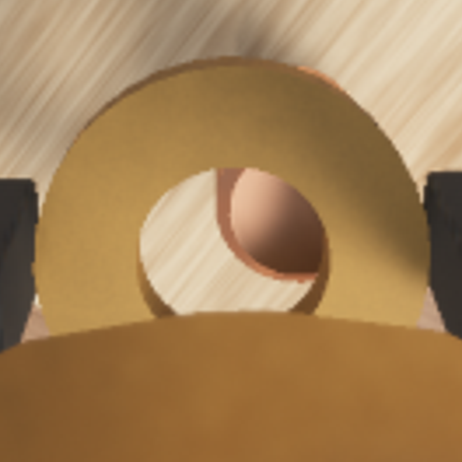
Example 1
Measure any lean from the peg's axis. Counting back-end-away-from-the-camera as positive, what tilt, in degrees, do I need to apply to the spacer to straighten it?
6.4 degrees

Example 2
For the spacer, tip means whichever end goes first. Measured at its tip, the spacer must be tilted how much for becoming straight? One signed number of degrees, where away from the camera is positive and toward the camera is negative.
-6.4°

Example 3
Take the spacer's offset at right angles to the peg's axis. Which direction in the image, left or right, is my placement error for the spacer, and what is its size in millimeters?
Left, 9.0 mm

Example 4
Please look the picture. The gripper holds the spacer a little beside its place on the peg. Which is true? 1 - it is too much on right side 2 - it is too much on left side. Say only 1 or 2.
2
